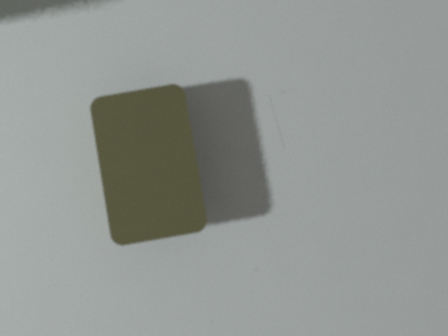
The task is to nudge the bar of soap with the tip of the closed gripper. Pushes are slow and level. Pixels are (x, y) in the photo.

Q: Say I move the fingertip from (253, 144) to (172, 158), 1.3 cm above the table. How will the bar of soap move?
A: It slides along with almost no turn.
